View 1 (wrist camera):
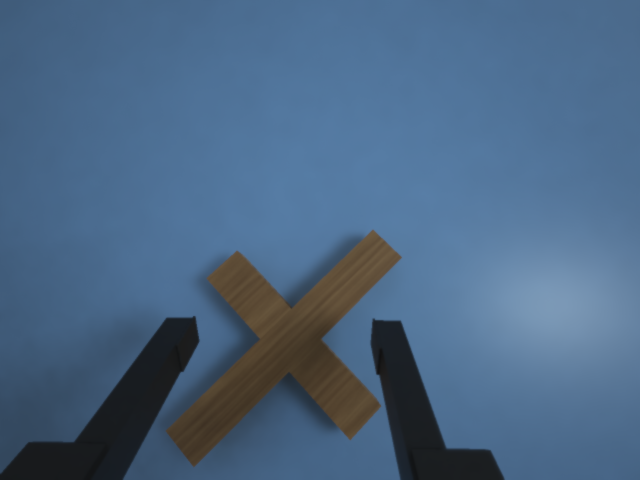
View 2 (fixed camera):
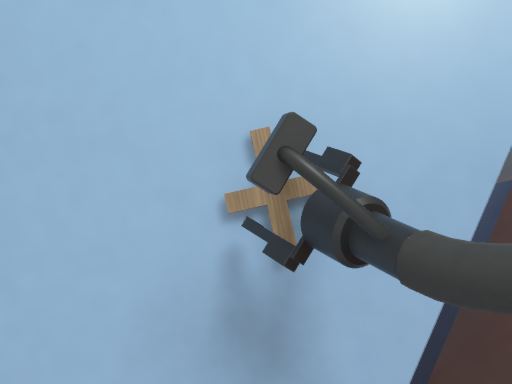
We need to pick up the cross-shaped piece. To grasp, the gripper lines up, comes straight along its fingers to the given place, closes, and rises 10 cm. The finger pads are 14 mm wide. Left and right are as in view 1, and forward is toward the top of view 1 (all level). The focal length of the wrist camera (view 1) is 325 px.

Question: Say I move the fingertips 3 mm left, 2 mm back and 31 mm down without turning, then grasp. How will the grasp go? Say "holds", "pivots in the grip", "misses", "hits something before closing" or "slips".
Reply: holds

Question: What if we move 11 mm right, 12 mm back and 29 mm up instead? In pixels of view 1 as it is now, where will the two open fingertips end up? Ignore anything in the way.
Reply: [196, 367] and [417, 370]
